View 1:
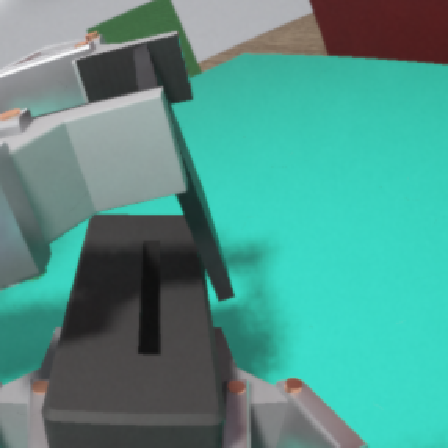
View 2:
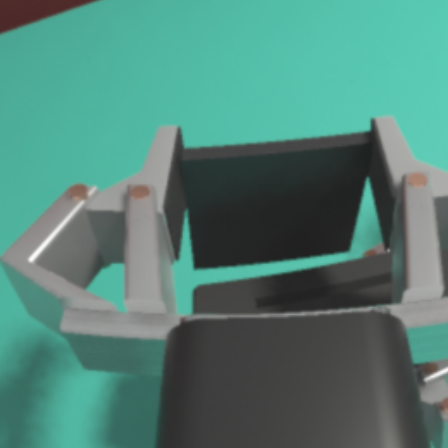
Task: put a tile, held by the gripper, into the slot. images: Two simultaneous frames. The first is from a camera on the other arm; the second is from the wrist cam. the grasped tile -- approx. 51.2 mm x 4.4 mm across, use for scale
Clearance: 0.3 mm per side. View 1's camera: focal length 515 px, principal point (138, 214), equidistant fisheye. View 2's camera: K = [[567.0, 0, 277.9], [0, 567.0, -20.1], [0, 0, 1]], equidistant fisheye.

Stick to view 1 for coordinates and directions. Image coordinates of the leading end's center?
(211, 240)

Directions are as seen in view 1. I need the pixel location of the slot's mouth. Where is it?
(150, 288)

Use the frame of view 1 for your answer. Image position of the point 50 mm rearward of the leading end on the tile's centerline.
(149, 83)

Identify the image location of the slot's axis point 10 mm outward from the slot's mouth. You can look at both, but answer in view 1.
(151, 255)

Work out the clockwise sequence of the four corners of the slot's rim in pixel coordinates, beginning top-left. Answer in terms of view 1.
(143, 240), (159, 240), (161, 354), (137, 354)

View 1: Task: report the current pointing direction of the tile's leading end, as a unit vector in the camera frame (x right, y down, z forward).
[0.36, 0.78, 0.50]

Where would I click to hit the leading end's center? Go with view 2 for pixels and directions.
(272, 257)

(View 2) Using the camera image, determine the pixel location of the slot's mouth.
(339, 288)

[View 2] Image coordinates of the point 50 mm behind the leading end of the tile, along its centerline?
(279, 154)

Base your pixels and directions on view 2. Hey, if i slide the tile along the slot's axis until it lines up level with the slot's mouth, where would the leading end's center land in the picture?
(273, 267)

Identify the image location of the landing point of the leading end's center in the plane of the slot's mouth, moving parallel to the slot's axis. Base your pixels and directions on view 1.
(210, 253)

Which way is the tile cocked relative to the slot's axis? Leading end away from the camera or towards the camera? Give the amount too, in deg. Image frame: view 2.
Away, 21°

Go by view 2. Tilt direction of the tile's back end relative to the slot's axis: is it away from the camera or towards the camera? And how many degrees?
Towards, 21°

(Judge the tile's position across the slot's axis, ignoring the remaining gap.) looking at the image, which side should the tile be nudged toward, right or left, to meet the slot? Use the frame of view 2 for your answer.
right

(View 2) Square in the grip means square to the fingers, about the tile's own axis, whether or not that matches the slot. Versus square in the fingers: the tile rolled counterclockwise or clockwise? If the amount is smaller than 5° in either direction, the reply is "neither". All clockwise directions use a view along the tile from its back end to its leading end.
Counterclockwise

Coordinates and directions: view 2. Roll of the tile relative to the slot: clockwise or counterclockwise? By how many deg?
Counterclockwise, 3°

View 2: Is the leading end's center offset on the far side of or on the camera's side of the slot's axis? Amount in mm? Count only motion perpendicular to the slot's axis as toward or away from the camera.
Far side, 16.0 mm

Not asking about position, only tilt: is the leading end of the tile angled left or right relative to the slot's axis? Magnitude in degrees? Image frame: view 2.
Left, 9°

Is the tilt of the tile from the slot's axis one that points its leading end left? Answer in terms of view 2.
Yes
